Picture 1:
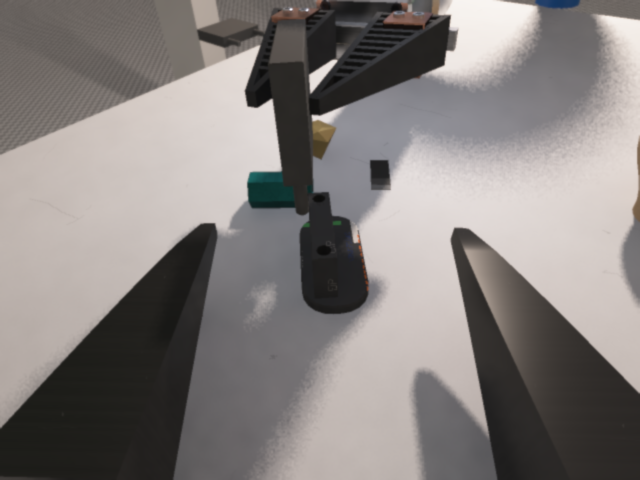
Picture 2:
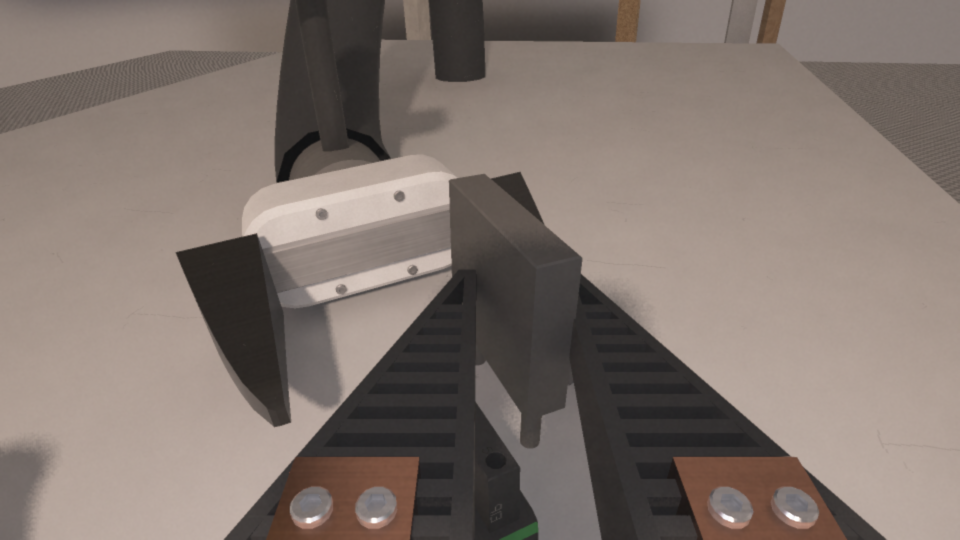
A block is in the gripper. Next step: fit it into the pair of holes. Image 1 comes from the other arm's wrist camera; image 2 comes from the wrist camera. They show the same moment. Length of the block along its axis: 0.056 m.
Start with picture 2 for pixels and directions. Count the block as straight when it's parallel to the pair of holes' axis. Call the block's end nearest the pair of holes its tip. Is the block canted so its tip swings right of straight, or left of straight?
Left

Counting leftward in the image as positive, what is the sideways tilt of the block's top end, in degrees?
-2°

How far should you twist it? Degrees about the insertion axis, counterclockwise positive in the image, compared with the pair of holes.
+2

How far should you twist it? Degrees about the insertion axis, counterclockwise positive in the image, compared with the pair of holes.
+2

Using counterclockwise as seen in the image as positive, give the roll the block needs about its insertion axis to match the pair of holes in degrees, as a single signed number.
2

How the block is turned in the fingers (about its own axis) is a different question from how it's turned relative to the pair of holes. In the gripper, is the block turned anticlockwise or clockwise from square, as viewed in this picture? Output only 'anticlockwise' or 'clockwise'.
anticlockwise

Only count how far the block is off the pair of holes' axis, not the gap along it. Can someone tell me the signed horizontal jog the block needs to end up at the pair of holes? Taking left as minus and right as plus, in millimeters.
-9.1 mm

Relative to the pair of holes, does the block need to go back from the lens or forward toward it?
Back from the lens, 4.4 mm.
